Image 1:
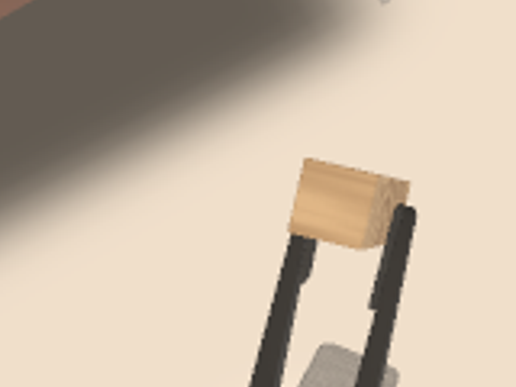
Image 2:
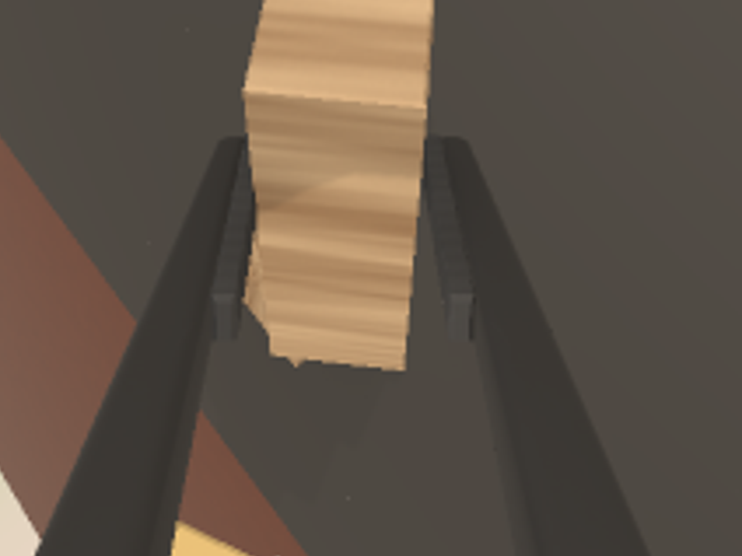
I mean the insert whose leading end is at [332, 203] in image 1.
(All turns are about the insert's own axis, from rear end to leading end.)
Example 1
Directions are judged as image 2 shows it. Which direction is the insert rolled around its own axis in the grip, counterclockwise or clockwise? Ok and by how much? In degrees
clockwise, 7°

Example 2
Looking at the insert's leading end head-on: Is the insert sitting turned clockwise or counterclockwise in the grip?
counterclockwise

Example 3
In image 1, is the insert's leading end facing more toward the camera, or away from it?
toward

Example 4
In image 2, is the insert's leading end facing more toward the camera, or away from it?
away

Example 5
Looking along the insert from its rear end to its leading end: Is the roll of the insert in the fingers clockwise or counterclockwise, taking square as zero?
clockwise
